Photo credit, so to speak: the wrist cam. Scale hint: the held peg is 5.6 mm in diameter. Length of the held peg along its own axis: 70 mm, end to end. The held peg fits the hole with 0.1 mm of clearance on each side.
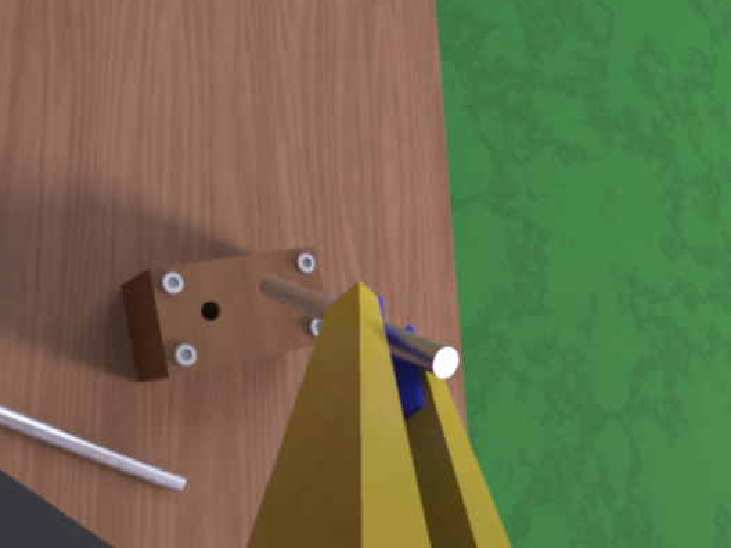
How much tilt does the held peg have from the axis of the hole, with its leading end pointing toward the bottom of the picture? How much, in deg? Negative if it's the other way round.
-20

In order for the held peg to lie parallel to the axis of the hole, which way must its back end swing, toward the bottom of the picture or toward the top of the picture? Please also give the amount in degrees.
20° up

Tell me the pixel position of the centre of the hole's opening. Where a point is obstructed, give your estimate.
(210, 310)

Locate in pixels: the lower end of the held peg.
(269, 285)

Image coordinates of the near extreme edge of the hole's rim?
(201, 313)

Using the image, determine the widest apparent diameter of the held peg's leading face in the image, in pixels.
22

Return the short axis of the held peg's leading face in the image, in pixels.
19

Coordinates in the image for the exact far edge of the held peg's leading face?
(278, 282)

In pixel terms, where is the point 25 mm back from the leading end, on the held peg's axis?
(318, 307)

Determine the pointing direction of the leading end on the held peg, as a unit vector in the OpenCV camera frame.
[-0.55, -0.15, 0.82]

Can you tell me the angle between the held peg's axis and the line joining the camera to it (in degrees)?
30

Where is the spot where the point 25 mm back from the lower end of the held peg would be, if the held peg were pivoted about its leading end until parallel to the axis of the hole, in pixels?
(315, 268)

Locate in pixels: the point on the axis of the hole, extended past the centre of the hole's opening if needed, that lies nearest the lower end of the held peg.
(267, 290)

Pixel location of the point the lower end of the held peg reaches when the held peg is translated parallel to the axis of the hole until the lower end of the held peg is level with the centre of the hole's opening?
(212, 306)
